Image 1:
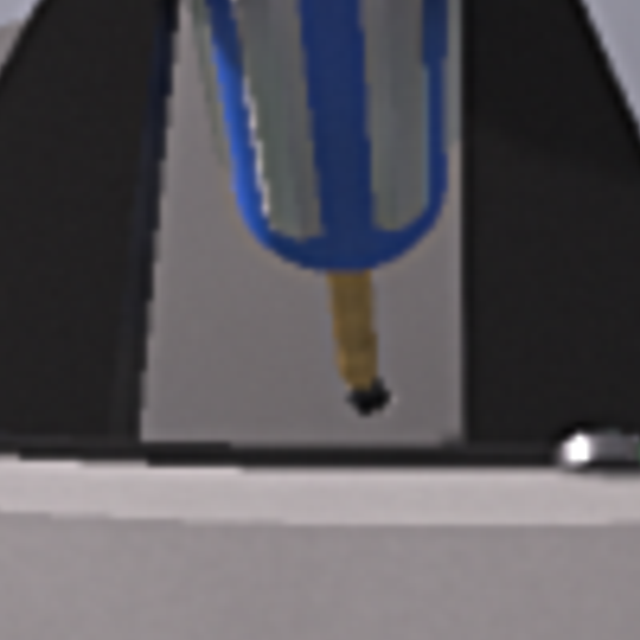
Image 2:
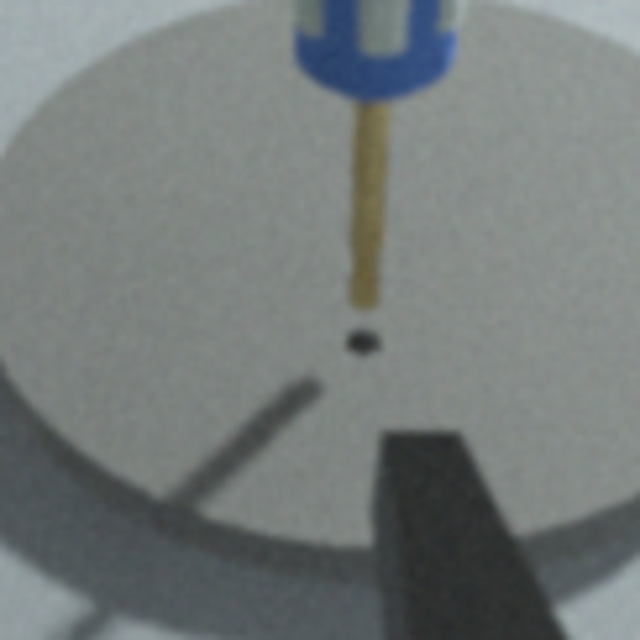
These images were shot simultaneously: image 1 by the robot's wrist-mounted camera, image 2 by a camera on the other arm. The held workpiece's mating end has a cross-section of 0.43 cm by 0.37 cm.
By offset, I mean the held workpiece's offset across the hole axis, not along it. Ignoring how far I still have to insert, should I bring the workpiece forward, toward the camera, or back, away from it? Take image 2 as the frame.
I should bring it forward.

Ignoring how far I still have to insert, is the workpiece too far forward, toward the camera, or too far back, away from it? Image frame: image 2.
It's too far back.
